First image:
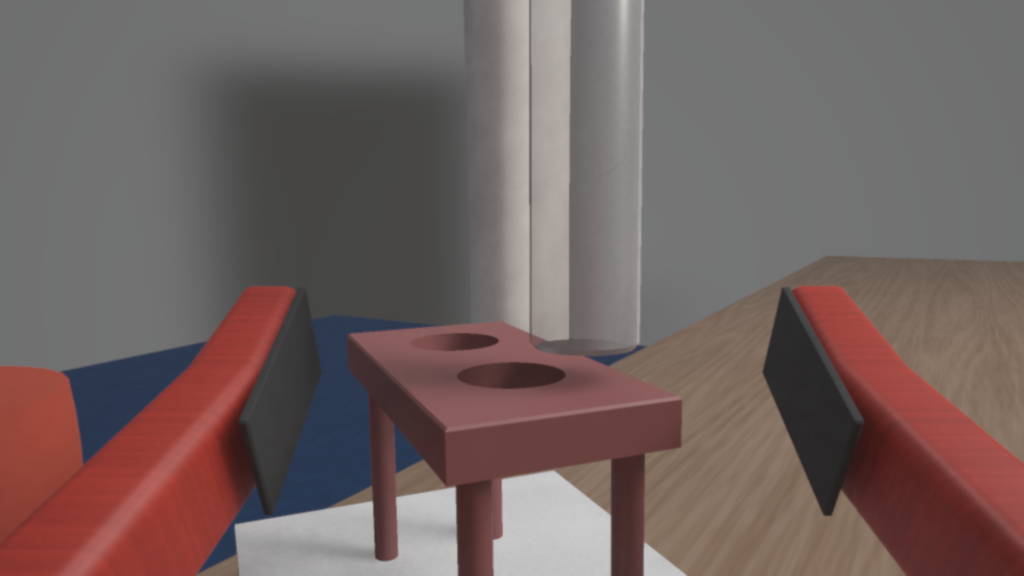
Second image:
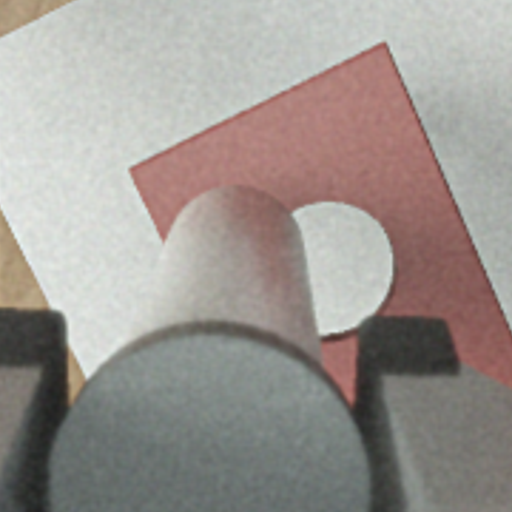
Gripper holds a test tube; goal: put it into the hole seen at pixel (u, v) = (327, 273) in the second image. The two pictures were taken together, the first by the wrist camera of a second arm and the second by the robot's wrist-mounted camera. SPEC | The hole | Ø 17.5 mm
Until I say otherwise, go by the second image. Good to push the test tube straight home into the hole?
No. Swing the test tube's back end 2.0 deg up in the image, pivoting on its tip. Move the test tube 11.5 mm right and 2.8 mm down in the image. Then guide it straight in.

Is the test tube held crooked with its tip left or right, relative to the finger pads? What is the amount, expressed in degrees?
1.4 deg right
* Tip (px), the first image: (584, 346)
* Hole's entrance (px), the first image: (511, 374)
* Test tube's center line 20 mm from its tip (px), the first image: (584, 217)
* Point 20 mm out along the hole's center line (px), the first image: (509, 250)
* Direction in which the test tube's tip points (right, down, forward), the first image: [0.00, 1.00, 0.09]
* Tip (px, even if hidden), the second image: (235, 254)
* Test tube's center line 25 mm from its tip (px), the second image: (232, 287)
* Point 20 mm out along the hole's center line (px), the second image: (335, 293)
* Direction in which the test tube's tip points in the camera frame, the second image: [0.02, -0.32, 0.95]
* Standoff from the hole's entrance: 5.1 mm
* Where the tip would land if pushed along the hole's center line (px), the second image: (236, 250)
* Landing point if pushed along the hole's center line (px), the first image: (584, 379)

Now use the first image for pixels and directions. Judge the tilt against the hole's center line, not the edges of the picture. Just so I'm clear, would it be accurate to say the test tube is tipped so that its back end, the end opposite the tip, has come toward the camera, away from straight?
No

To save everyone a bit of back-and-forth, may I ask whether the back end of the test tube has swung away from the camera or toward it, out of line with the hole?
Away

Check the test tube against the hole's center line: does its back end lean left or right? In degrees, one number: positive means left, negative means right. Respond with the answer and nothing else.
-0.5
